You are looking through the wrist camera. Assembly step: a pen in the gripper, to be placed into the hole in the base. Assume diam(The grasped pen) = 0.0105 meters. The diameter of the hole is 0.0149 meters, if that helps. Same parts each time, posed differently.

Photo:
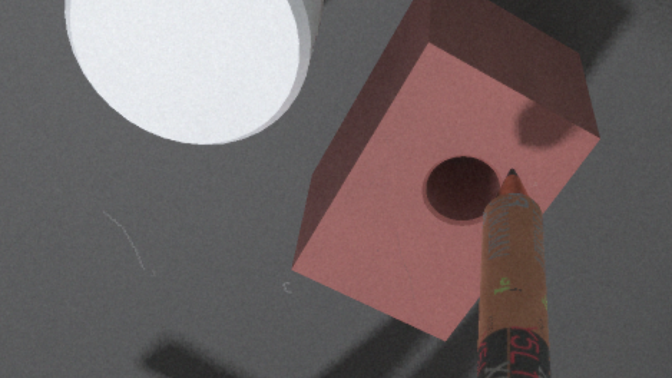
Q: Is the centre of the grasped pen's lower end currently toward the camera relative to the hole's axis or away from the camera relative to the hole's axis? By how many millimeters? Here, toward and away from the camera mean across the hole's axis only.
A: 8 mm toward
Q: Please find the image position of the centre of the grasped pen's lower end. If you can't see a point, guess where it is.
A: (512, 170)
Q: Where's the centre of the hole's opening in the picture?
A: (462, 191)

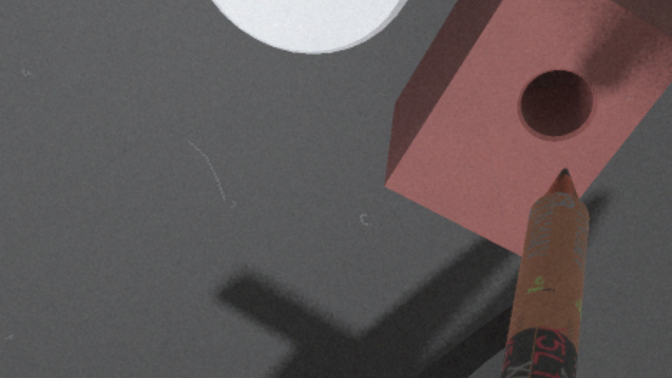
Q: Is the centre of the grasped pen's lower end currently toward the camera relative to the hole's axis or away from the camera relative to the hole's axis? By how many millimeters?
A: 1 mm away
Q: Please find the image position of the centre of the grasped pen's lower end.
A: (565, 170)
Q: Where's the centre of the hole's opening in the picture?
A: (557, 105)

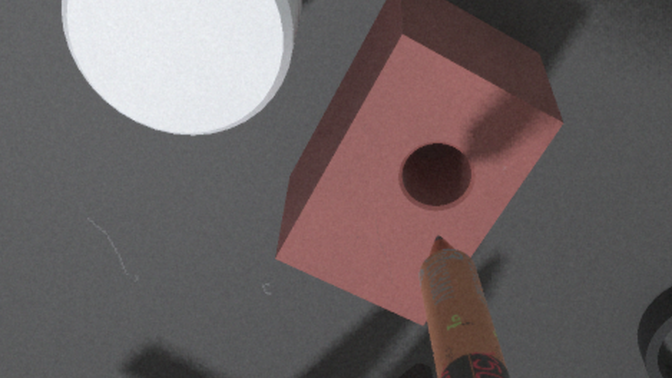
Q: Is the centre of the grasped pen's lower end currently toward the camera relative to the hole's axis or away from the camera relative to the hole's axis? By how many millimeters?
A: 2 mm away
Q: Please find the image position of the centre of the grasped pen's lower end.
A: (438, 237)
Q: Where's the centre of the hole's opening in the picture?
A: (436, 176)

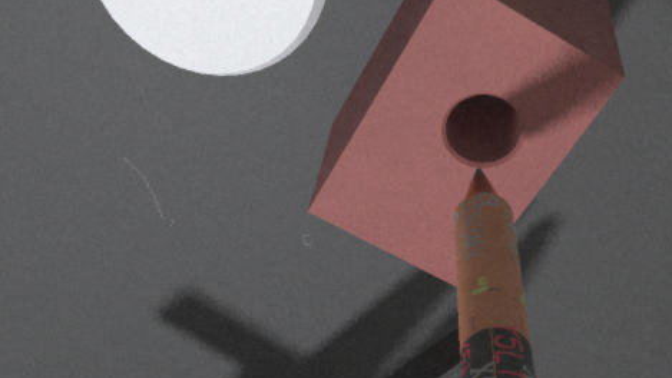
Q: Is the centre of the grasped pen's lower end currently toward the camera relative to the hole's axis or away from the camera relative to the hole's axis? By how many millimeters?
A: 2 mm away
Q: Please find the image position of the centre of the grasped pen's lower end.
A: (478, 170)
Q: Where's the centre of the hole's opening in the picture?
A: (483, 131)

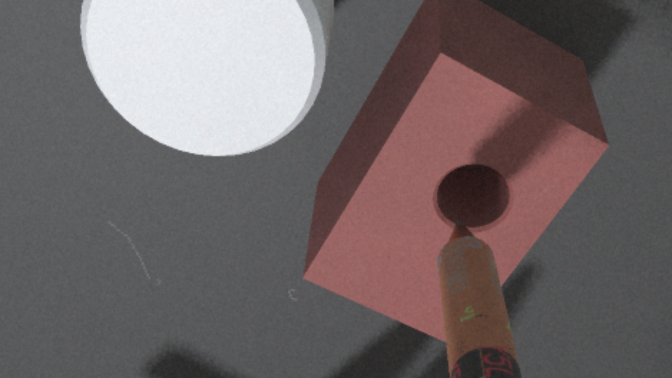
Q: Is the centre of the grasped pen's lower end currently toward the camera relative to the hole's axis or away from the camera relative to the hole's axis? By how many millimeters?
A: 0 mm
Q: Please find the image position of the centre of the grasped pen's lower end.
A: (459, 223)
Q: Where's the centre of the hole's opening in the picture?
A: (473, 198)

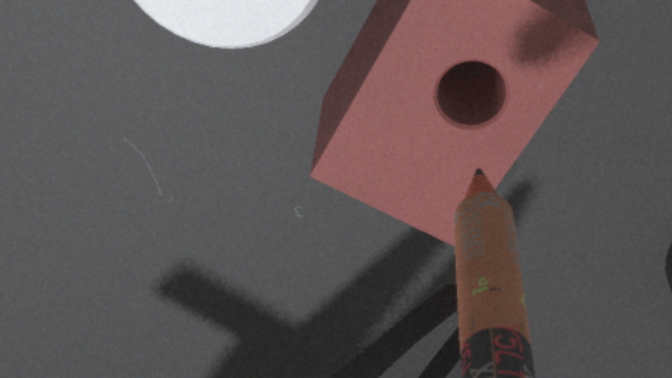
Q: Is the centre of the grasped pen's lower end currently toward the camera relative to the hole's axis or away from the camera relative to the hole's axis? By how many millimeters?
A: 0 mm
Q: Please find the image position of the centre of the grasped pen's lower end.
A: (478, 170)
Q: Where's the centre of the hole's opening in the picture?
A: (471, 95)

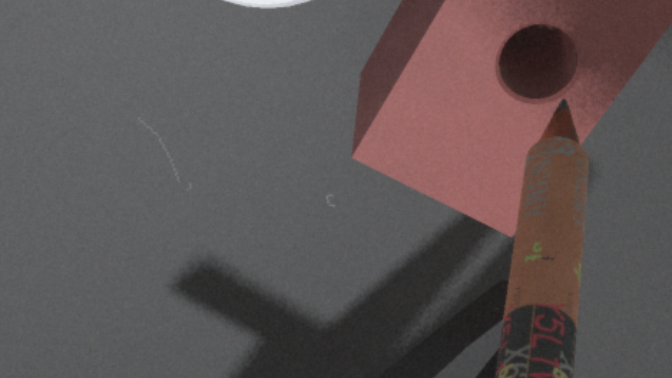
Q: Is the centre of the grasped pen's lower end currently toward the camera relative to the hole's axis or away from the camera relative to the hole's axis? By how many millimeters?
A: 2 mm away
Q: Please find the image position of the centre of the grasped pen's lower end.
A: (563, 101)
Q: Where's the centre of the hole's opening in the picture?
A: (538, 64)

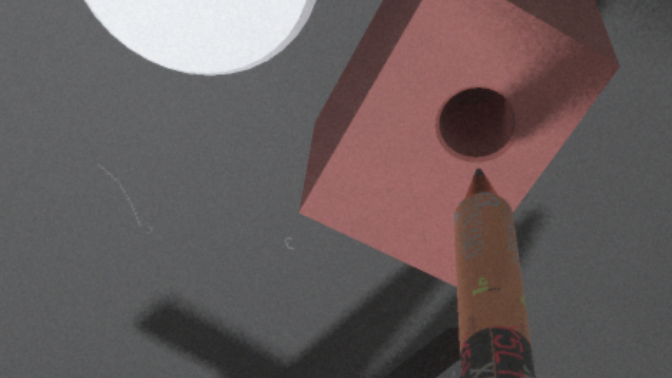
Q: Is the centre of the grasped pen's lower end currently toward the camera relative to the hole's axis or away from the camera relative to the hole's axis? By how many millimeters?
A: 5 mm away
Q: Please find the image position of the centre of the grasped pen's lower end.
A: (478, 170)
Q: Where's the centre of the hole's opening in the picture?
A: (477, 125)
